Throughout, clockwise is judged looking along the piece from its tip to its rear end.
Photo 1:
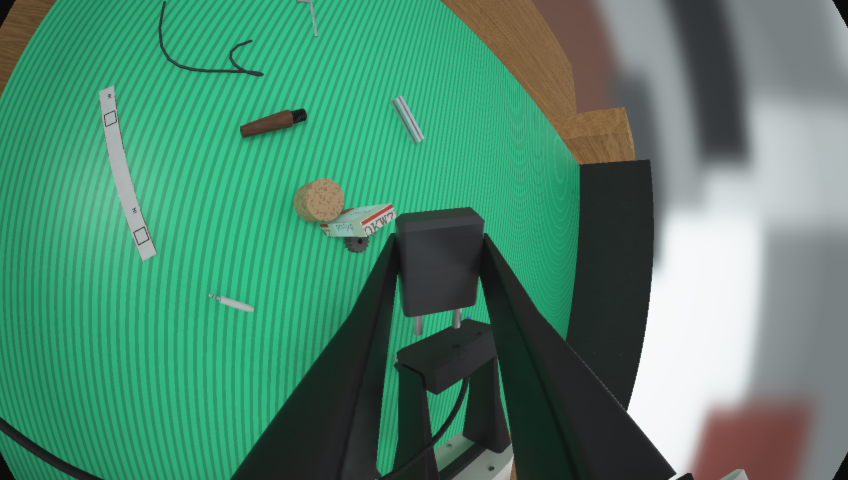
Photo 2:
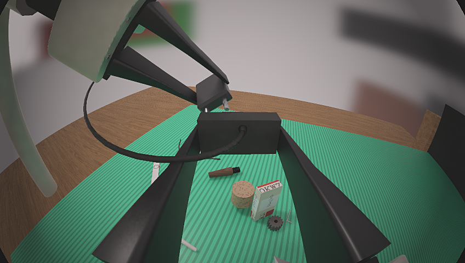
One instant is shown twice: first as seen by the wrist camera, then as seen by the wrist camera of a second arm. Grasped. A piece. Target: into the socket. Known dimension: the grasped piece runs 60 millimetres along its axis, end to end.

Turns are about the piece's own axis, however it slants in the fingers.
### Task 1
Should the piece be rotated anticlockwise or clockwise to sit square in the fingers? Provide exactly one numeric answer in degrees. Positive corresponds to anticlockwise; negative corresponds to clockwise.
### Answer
14.7

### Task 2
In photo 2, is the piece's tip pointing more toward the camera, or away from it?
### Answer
toward

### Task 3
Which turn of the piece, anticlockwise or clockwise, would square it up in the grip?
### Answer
anticlockwise

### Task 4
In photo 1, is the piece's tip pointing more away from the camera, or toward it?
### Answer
away
